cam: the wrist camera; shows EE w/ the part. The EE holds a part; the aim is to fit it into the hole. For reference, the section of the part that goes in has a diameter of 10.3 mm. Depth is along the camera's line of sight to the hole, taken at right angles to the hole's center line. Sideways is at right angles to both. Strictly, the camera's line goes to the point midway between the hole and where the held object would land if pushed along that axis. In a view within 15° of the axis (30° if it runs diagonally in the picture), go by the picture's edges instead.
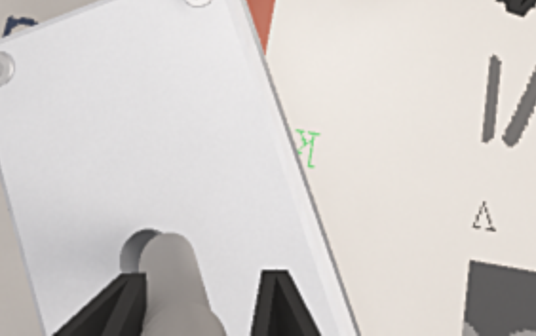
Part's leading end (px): [167, 263]
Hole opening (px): [147, 258]
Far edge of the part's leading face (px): [154, 292]
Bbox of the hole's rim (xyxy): [119, 228, 174, 289]
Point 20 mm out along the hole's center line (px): [129, 293]
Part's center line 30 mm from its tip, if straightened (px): [141, 322]
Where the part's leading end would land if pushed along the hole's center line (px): [172, 251]
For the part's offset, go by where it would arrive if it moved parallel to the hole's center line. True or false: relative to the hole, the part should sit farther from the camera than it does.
True
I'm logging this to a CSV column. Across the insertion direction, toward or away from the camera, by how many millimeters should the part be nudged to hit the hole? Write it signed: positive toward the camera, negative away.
-3
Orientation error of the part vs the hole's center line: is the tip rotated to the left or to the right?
Left
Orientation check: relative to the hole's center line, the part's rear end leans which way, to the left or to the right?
Right
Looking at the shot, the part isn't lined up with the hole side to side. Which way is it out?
Right
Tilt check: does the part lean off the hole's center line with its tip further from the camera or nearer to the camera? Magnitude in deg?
Further, 5.8°
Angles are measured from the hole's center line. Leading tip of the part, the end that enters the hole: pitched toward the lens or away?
Away
